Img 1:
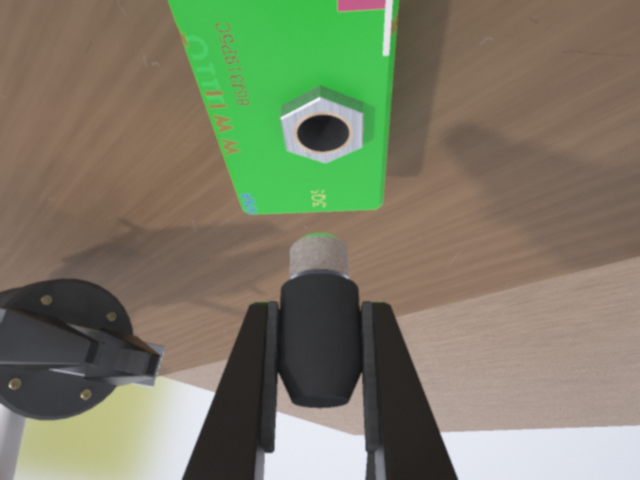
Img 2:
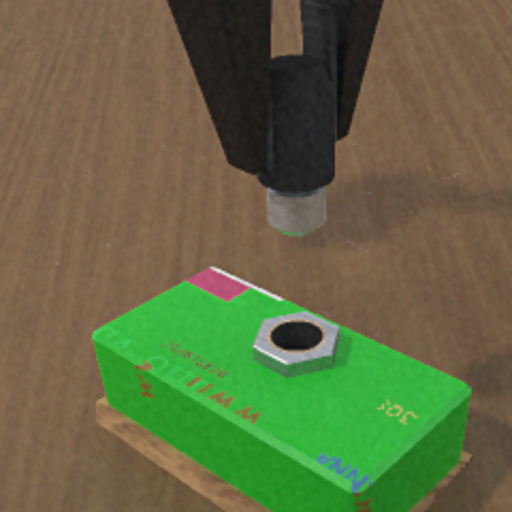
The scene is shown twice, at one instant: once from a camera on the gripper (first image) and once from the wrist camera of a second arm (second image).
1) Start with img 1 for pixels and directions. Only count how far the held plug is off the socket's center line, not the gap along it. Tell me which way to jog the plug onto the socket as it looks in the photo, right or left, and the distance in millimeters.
Right, 1.2 millimeters
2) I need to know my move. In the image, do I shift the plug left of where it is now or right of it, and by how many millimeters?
Right of it, 1.2 mm
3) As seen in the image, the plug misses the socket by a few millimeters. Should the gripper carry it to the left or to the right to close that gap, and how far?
To the right, 1.2 mm
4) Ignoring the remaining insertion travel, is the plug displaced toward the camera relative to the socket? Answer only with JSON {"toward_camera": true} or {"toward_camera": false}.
{"toward_camera": false}
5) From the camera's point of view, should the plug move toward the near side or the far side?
Toward the near side.
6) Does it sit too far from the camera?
Yes.
